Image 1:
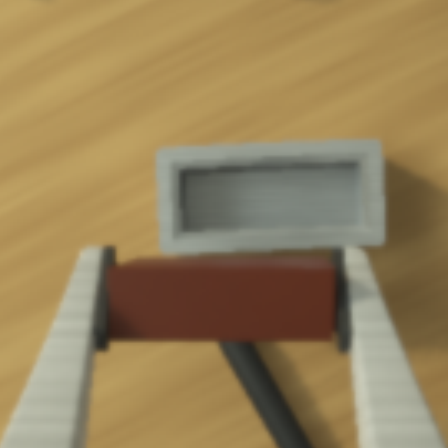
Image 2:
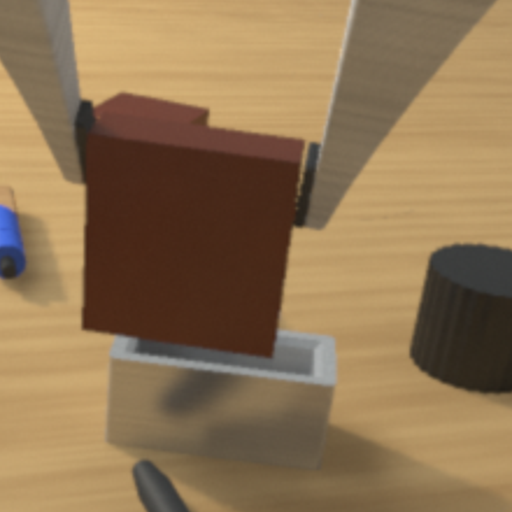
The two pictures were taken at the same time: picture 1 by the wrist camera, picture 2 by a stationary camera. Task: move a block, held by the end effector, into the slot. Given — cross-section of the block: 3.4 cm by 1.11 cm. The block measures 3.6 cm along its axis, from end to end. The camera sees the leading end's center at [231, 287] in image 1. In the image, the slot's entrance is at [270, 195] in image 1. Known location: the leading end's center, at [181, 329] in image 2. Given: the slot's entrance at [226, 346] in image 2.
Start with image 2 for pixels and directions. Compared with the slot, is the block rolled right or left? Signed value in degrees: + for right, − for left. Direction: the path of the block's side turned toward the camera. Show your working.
Across its leading end, its midline runs from [88, 316] to [275, 344]
Matched to the slot, that would run from [87, 318] to [276, 341]
So it's rolled about 3° left
Answer: -3

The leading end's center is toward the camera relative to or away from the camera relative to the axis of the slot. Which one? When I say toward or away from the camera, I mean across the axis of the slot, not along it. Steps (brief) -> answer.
Leading end at [181, 329], slot at [226, 346]
Gap along the axis ≈ 11.1 mm
Pushed straight in, it lands at [176, 383]
Its miss has a component of 42.0 px toward the camera
Scale that way ≈ 2.52 px/mm
Offset = 42.0 / 2.52 = 16.7 mm
Answer: toward

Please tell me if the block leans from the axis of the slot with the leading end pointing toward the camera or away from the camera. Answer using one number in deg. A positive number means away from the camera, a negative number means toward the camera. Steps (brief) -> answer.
Leading end at [181, 329]
30 mm back along its center line: [195, 170]
If it were straight, that would be at [196, 167]
The difference has a component of 2.5 px toward the camera
At about 2.01 px/mm, that's 2.5 / 2.01 = 1.2 mm
Its top leans asin(1.2 / 30) = 2° that way, so its leading end points away from the camera
Answer: 2

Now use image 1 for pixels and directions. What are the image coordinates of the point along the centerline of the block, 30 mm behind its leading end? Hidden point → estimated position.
[223, 301]

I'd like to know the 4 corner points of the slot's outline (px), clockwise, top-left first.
[177, 168], [361, 160], [363, 224], [180, 232]

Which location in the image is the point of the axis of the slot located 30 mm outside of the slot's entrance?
[269, 186]

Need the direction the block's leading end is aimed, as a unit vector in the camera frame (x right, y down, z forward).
[-0.02, -0.15, 0.99]

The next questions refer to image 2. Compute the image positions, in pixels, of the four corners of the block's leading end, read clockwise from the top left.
[95, 302], [278, 329], [272, 359], [81, 330]

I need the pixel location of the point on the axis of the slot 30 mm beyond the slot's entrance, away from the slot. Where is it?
[242, 202]

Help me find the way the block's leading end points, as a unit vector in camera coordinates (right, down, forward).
[-0.09, 0.83, 0.55]

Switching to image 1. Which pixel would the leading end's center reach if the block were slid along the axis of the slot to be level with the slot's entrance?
[233, 285]

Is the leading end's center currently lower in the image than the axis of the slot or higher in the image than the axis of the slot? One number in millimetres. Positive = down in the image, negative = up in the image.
17.3

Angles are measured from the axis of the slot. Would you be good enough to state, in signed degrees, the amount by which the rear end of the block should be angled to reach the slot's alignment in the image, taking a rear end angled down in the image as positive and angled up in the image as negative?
-2°

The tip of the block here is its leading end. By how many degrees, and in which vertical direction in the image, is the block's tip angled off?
2° up
